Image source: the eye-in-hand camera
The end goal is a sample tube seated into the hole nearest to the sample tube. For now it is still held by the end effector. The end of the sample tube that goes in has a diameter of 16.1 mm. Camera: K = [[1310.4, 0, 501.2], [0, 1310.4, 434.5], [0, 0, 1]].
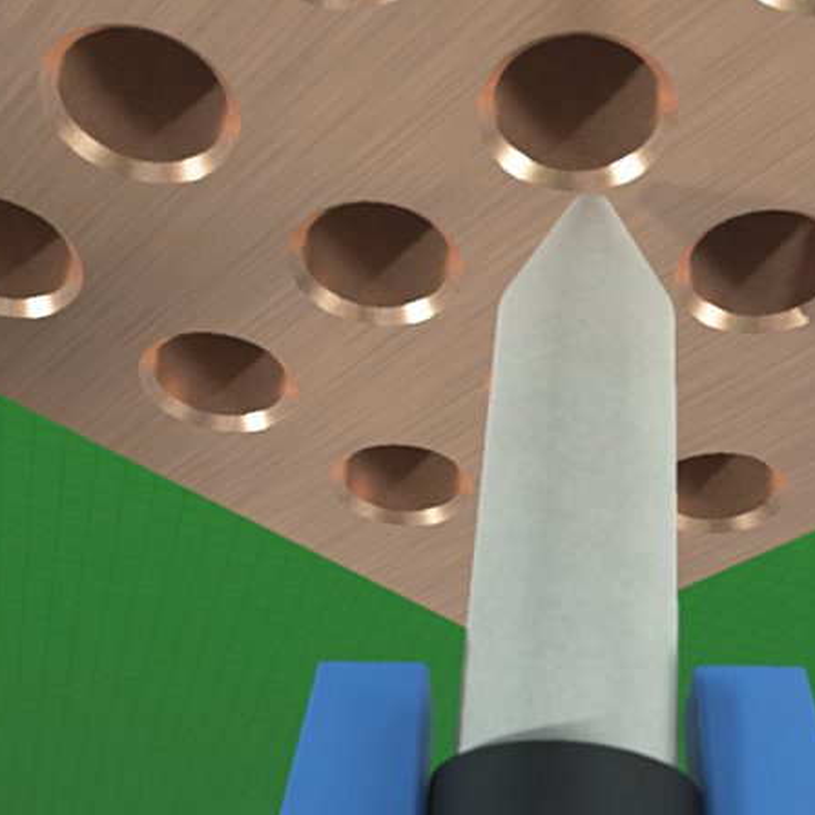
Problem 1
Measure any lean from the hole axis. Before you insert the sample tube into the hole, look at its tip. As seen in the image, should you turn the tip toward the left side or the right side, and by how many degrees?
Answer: The left side, 2.1 degrees
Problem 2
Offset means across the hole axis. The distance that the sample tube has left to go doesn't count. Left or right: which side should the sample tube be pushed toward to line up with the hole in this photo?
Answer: left
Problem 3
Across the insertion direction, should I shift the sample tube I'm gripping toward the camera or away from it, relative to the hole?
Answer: I should shift it toward the camera.
